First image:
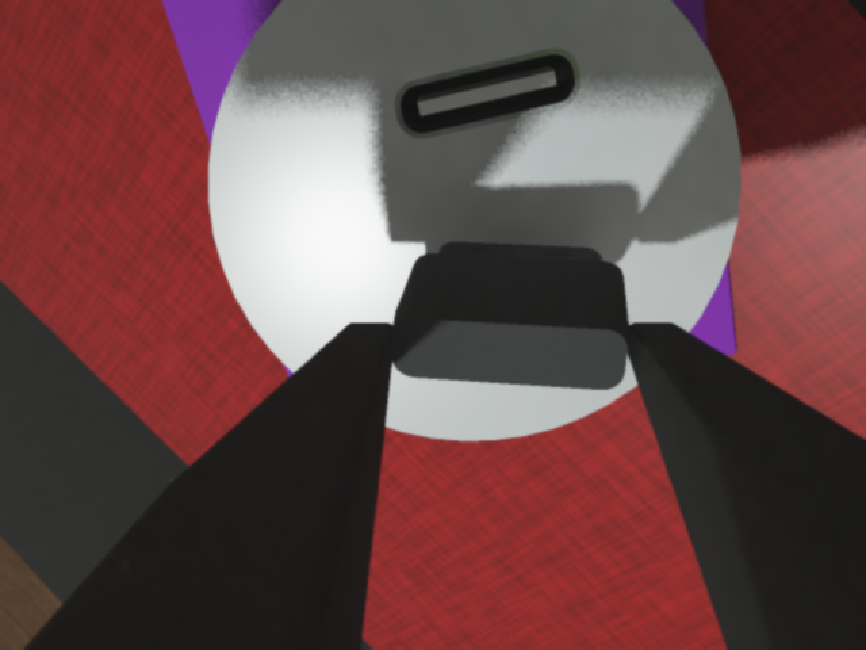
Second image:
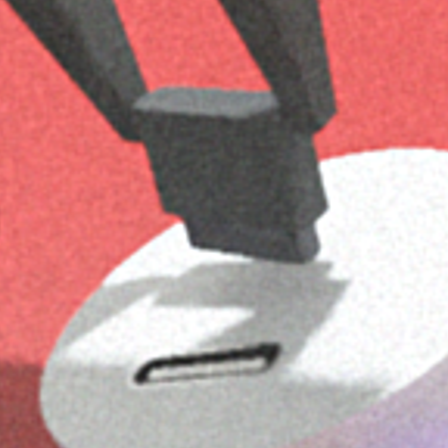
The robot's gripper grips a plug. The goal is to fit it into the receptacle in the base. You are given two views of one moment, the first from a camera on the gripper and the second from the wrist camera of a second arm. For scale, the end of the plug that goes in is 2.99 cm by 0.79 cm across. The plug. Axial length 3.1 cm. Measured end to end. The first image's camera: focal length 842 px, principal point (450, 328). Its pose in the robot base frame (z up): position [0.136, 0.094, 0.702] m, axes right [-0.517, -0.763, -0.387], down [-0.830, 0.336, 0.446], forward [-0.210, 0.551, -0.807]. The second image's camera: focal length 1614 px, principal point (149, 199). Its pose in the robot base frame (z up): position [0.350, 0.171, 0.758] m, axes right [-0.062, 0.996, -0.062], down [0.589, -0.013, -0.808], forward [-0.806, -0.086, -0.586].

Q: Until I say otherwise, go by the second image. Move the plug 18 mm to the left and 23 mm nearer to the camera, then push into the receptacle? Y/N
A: No. Swing the plug's rear end 10° to the left, pivoting on its leading end. Roll it 13° anticlockwise, as seen from its rear end. Then make that move, and guide it straight in.
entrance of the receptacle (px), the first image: (487, 94)
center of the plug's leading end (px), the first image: (519, 264)
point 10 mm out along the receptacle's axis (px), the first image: (489, 103)
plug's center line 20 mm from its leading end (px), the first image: (512, 318)
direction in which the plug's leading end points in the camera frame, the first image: [0.13, -0.50, 0.86]
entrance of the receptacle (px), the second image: (203, 365)
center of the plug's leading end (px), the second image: (254, 247)
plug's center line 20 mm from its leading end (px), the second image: (229, 154)
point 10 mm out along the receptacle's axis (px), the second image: (180, 321)
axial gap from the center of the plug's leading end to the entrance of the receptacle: 5 mm
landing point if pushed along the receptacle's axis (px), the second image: (263, 267)
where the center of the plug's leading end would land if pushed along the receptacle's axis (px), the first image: (517, 255)

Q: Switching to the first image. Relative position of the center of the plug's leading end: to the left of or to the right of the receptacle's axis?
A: right

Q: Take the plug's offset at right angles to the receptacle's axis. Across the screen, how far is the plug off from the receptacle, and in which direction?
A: 6 mm to the right

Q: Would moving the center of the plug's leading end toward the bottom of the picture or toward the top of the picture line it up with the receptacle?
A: up

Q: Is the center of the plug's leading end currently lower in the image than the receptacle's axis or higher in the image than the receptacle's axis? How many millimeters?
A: lower, 29 mm
